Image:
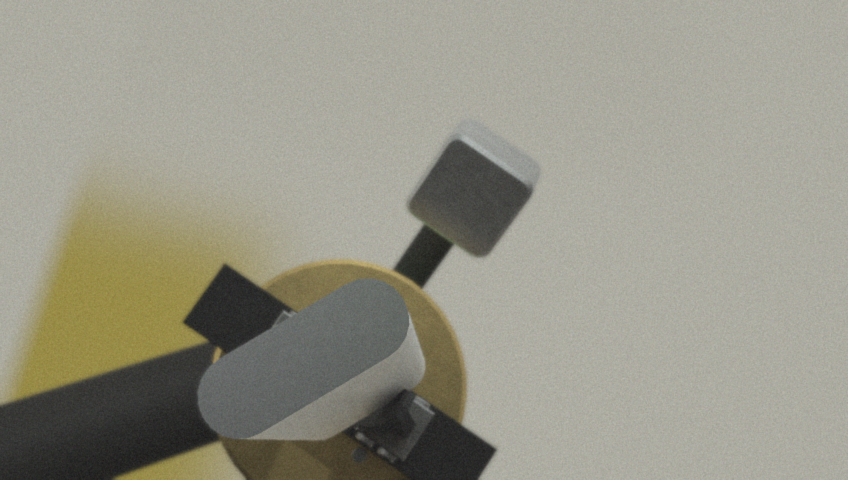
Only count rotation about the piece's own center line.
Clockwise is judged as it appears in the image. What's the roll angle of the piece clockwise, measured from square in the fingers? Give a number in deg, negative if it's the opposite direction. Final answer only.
25
